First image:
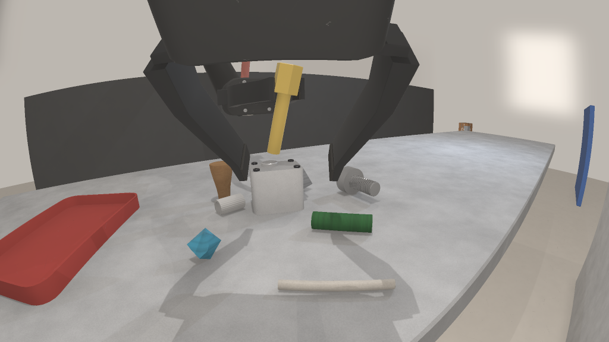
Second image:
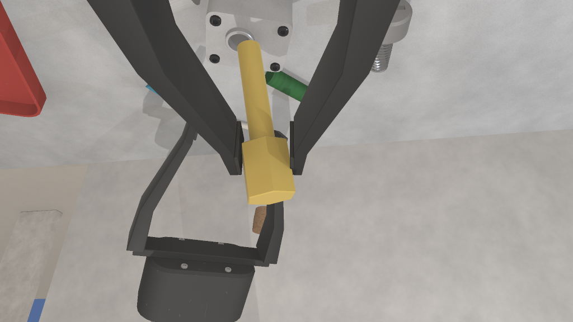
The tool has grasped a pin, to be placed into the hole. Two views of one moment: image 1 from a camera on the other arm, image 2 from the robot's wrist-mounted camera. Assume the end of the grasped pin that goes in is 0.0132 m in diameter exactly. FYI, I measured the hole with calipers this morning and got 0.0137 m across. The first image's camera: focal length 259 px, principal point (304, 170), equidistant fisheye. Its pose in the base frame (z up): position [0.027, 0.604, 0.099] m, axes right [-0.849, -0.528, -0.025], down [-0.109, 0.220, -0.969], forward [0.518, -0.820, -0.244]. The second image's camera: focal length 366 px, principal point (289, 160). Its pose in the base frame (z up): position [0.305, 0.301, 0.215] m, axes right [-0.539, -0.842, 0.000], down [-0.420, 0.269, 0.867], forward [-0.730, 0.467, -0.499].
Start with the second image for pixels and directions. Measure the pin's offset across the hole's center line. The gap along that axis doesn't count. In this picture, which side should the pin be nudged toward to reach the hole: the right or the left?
It should be nudged toward the left.

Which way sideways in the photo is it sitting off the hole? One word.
right

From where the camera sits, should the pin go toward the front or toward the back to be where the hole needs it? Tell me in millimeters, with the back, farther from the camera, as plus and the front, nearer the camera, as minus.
+5.6 mm

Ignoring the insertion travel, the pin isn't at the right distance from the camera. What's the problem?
It's too close to the camera.

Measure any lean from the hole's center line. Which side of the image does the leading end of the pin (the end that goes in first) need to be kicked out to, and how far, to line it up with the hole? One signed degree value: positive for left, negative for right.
-11.0°

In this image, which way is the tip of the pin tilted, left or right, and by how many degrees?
Left, 11.0 degrees

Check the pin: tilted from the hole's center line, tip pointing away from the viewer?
no

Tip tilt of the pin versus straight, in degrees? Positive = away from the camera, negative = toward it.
-9.1°

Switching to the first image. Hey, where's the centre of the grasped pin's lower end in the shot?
(273, 152)

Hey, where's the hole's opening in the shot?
(269, 162)

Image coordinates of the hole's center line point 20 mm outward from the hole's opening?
(268, 142)

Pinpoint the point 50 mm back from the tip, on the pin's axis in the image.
(282, 104)

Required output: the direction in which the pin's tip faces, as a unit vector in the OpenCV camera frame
[-0.20, 0.92, 0.33]

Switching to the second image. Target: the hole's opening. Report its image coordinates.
(239, 43)

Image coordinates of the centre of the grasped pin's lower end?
(248, 47)

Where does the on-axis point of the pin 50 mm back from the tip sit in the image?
(260, 126)

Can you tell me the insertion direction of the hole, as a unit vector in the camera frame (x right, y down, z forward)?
[0.00, -0.87, 0.50]

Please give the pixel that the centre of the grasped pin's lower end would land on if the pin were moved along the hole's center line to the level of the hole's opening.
(249, 37)

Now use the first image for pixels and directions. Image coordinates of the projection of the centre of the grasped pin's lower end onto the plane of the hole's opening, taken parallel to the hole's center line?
(273, 160)

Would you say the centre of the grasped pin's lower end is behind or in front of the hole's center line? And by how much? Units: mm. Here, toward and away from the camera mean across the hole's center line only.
behind, 6.3 mm
